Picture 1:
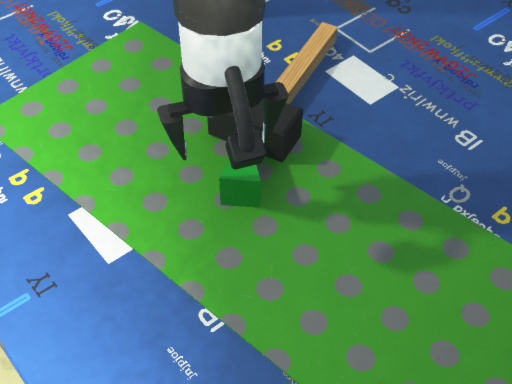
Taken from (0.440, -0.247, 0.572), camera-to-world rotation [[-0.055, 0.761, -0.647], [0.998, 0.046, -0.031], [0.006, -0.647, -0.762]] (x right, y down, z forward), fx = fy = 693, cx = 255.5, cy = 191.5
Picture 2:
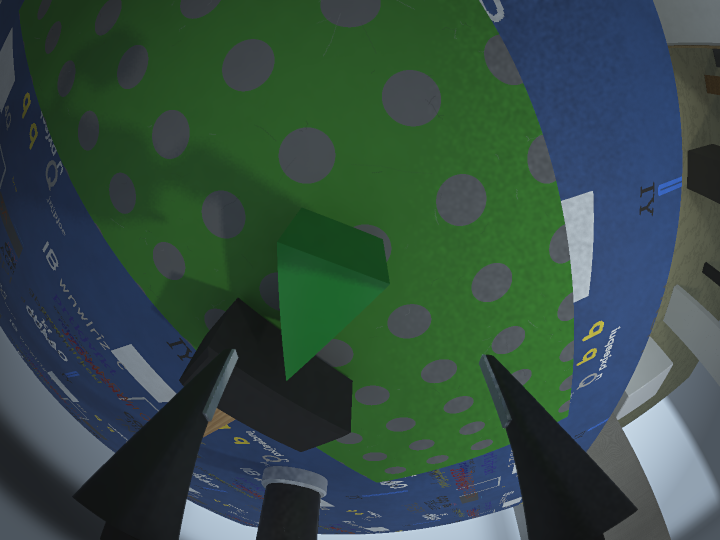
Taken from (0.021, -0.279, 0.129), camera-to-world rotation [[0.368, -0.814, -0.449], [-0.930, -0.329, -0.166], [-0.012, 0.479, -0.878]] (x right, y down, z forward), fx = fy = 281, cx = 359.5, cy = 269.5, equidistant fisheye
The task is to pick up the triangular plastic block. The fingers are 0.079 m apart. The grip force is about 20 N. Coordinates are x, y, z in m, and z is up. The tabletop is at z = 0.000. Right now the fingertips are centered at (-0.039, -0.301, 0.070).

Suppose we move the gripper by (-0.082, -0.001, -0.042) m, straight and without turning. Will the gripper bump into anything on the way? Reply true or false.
true

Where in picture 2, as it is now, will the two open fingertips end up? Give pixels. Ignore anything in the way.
(250, 387) and (376, 396)

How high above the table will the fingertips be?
0.027 m

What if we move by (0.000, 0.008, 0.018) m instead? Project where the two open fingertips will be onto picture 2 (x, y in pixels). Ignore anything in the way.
(193, 386) and (477, 400)

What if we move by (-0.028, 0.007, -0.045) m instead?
(248, 320) and (406, 326)

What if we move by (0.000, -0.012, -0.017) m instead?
(283, 332) and (490, 333)

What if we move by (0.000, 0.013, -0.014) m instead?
(217, 314) and (439, 322)
